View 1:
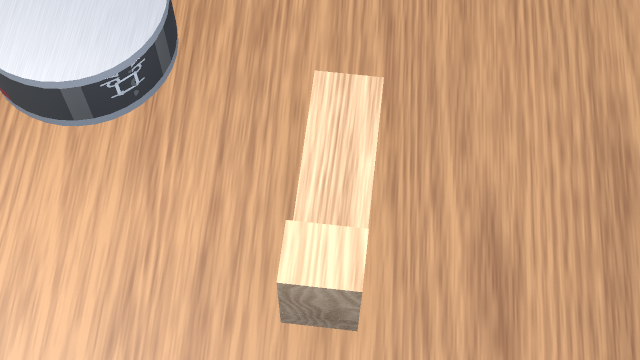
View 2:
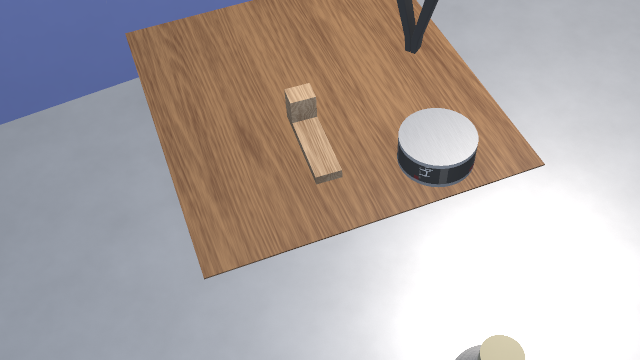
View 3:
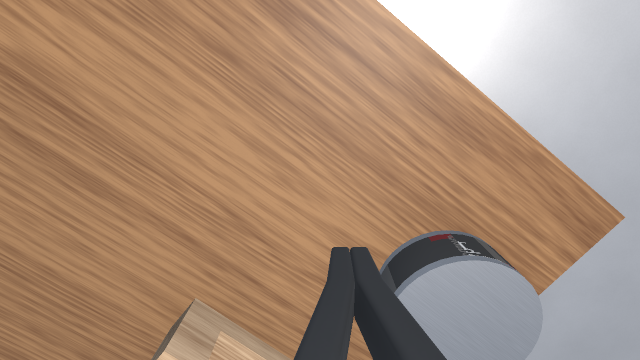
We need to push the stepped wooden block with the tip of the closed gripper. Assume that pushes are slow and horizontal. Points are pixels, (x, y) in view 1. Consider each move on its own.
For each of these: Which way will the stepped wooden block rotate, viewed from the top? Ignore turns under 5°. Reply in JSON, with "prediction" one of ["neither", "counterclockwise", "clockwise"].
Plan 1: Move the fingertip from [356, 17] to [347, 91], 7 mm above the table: {"prediction": "neither"}
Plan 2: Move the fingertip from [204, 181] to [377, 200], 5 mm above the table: {"prediction": "clockwise"}
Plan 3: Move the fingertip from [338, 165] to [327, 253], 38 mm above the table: {"prediction": "neither"}
